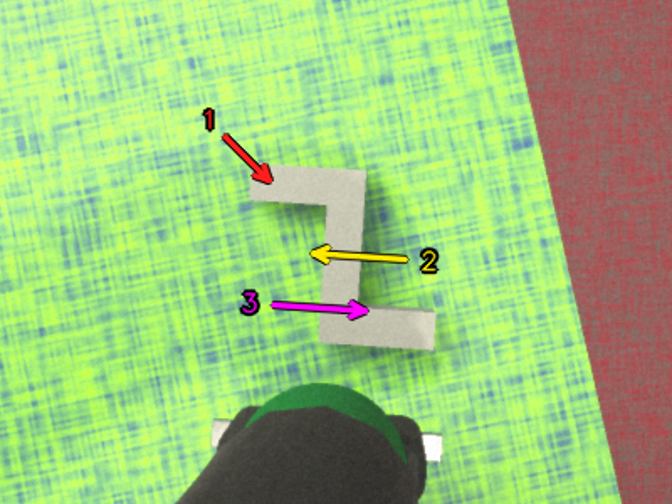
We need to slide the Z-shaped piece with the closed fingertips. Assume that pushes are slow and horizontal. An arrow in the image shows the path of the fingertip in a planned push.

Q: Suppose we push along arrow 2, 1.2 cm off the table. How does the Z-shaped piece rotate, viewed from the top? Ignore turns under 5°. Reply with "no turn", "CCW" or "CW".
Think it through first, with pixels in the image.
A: The push goes from [405, 259] to [314, 253].
In the image, it goes mostly left.
The center of mass is at [343, 255].
The push's line passes through the center of mass.
Pushing left, through the center of mass, slides it with almost no turn.
Answer: no turn
